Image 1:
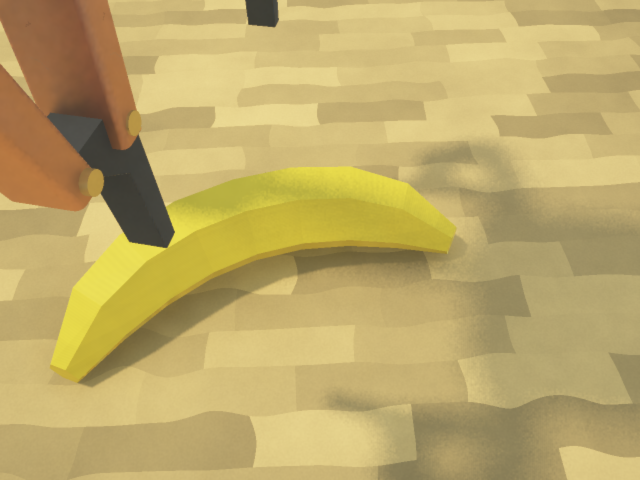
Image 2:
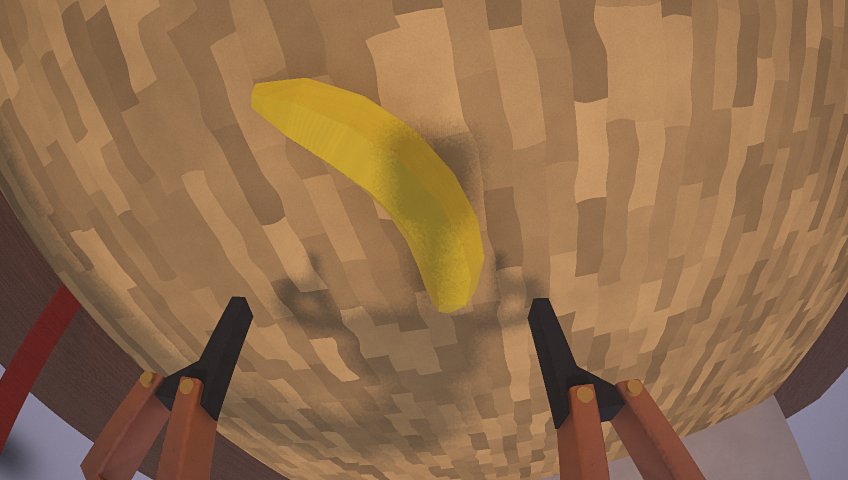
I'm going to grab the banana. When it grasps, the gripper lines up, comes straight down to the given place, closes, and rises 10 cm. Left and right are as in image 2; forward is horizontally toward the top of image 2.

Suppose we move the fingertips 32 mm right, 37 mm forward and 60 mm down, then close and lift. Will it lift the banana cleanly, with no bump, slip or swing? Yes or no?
No

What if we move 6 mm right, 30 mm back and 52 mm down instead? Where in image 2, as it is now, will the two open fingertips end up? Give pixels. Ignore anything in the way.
(313, 269) and (506, 269)

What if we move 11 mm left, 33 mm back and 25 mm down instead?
(268, 315) and (478, 318)

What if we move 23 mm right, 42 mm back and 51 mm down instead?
(351, 289) and (536, 287)

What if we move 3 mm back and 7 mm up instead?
(245, 327) and (531, 330)
